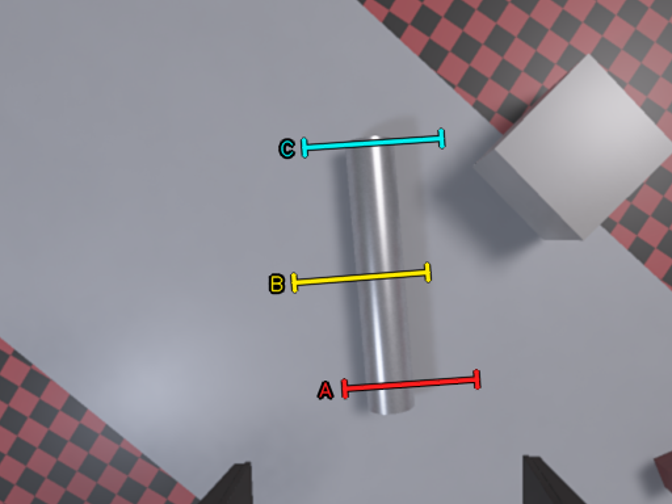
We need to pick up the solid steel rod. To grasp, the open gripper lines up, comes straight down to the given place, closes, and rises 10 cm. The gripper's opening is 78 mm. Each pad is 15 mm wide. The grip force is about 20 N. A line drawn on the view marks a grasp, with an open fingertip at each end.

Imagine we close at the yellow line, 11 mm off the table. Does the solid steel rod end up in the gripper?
Yes.
